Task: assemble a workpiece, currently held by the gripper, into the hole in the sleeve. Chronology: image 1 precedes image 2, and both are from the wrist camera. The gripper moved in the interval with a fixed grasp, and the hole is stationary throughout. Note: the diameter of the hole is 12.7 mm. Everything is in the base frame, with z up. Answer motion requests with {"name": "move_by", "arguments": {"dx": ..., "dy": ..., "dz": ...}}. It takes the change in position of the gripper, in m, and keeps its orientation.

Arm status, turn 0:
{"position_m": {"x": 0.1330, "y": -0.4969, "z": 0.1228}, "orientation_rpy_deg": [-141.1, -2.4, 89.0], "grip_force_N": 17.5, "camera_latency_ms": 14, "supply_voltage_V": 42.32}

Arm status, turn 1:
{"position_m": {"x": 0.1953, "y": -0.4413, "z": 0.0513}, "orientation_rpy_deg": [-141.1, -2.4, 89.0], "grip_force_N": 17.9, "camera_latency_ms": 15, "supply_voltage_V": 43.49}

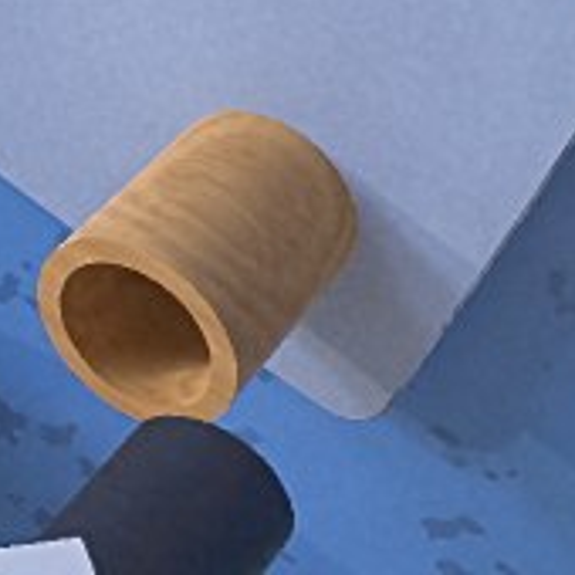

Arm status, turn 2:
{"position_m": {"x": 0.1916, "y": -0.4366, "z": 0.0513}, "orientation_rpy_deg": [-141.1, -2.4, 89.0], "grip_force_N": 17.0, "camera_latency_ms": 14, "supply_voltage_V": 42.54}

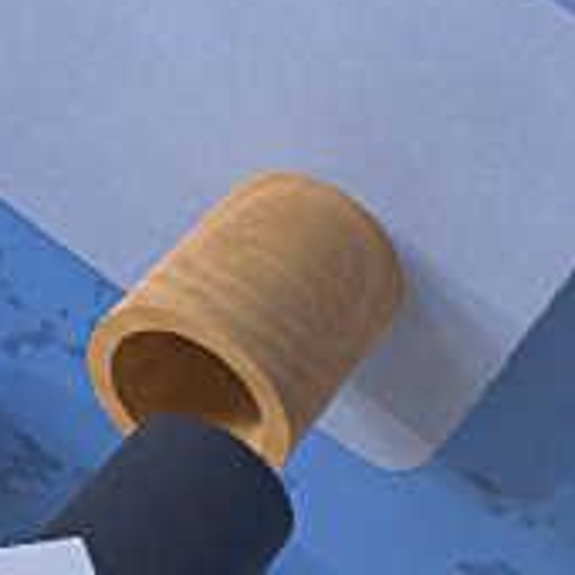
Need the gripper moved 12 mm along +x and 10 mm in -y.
{"name": "move_by", "arguments": {"dx": 0.0120, "dy": -0.0100, "dz": 0.0000}}
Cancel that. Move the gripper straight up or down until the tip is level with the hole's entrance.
{"name": "move_by", "arguments": {"dx": 0.0000, "dy": 0.0000, "dz": -0.0080}}
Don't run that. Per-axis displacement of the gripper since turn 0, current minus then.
{"x": 0.0586, "y": 0.0603, "z": -0.0715}
